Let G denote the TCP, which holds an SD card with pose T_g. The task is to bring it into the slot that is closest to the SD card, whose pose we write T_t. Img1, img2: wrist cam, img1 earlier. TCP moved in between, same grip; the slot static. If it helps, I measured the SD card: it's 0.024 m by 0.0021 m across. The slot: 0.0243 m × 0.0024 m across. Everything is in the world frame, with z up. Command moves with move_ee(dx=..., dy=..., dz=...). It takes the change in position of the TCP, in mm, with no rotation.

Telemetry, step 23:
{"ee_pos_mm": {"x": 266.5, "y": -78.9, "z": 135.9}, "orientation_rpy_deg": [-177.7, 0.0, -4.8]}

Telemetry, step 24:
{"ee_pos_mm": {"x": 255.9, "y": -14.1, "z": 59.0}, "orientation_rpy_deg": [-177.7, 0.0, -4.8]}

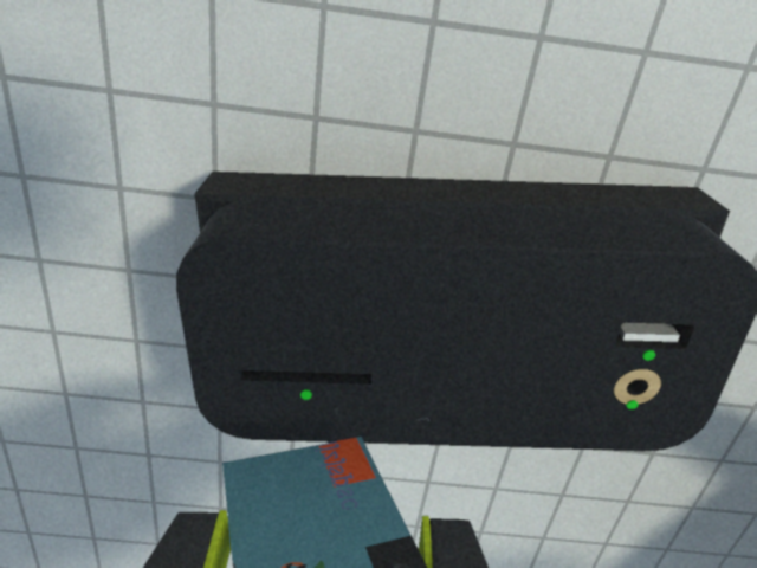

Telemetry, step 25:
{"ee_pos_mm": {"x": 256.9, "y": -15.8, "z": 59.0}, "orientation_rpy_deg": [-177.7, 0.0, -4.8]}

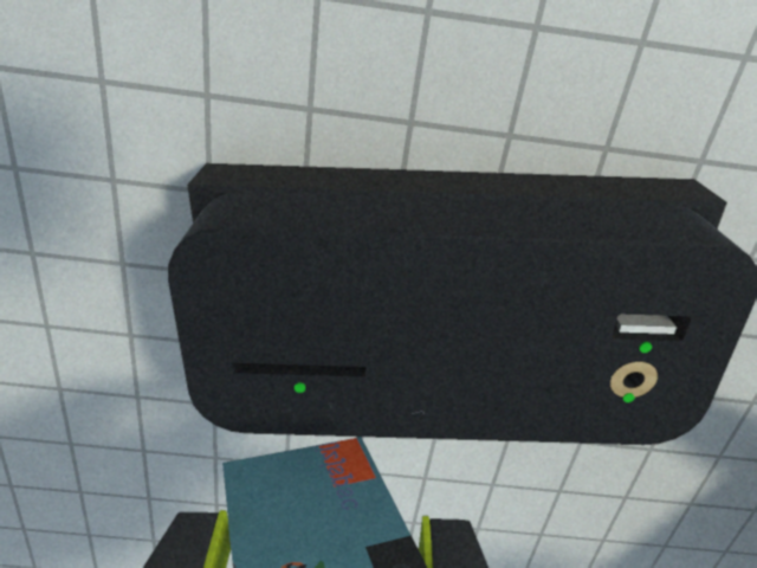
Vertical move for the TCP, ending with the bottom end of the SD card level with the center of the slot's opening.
move_ee(dx=0.0, dy=0.0, dz=-11.6)
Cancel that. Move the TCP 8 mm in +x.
move_ee(dx=8.0, dy=0.0, dz=0.0)
